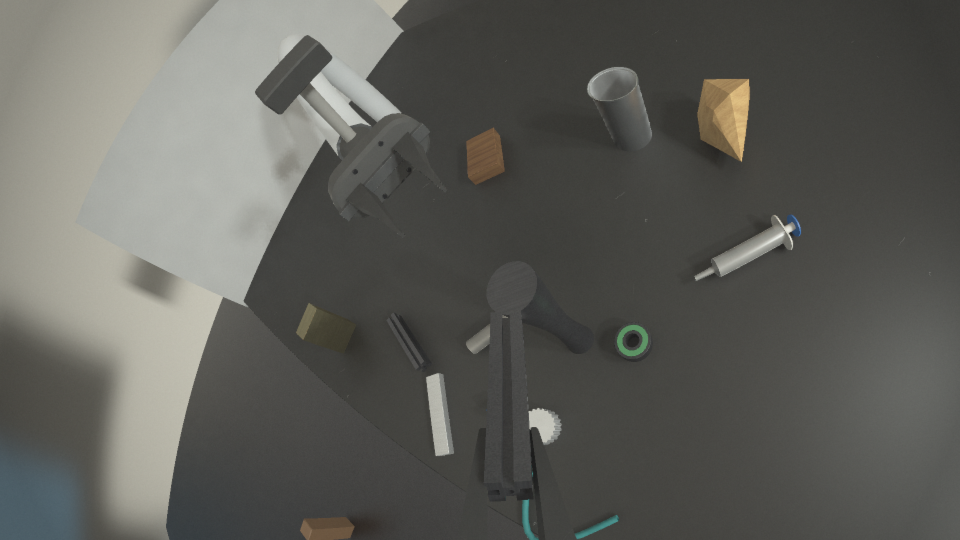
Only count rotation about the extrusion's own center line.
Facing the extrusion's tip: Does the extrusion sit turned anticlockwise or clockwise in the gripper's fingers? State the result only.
clockwise
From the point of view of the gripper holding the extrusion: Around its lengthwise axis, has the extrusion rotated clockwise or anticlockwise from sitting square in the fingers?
anticlockwise
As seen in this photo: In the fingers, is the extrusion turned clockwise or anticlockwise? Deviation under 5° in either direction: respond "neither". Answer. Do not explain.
anticlockwise
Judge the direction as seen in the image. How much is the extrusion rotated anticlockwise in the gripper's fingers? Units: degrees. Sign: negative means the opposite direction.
9
